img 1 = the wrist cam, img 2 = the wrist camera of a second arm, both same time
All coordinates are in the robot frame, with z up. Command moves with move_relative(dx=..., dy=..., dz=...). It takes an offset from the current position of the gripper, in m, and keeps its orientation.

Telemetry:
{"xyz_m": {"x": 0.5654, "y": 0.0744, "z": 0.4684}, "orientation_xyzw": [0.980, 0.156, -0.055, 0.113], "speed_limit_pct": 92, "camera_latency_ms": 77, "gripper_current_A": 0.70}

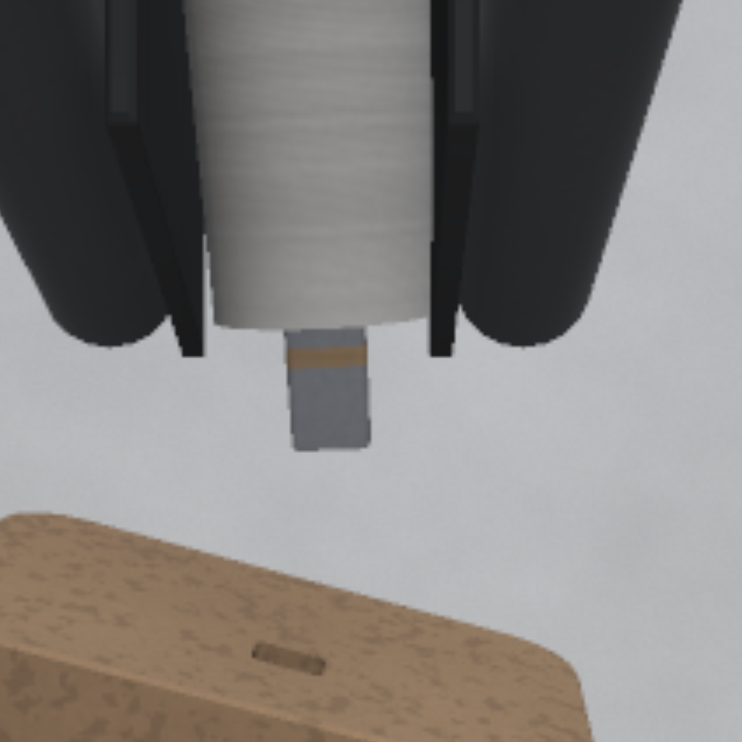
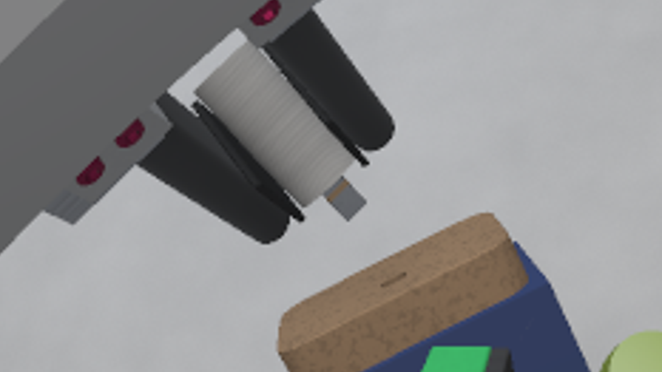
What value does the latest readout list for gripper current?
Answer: 0.70 A

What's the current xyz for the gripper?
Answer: {"x": 0.5654, "y": 0.0744, "z": 0.4684}
